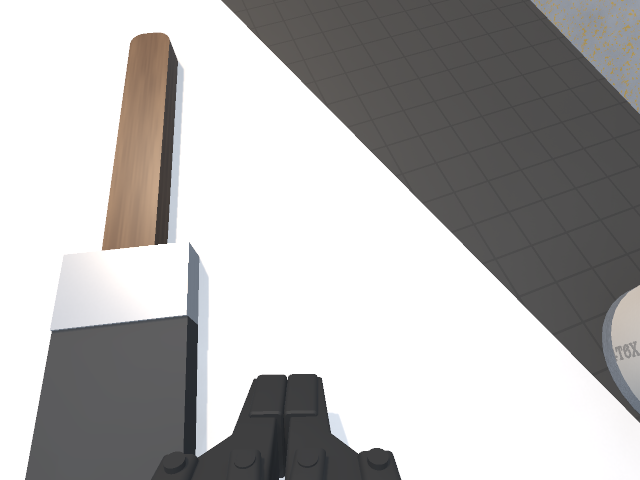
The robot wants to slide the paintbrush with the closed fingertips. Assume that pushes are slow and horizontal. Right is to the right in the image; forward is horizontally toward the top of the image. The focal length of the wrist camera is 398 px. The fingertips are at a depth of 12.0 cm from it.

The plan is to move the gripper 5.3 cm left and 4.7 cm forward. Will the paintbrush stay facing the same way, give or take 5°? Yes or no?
No
